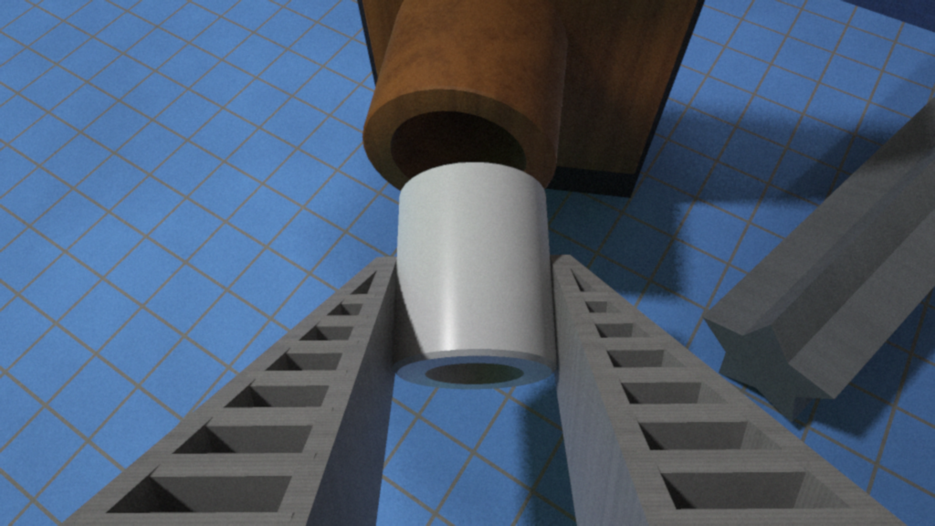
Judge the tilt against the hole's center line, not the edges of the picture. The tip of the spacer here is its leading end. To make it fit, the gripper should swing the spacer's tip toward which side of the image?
Right
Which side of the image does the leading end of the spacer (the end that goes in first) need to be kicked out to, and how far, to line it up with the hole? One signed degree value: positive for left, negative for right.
-9°
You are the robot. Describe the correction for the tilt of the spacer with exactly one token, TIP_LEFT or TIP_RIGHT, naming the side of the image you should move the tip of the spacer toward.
TIP_RIGHT
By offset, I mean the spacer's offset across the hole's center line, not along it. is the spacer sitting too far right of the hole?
yes
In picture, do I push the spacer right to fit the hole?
No
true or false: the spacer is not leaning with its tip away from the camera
true
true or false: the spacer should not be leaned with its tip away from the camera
false
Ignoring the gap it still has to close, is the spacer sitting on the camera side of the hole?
Yes
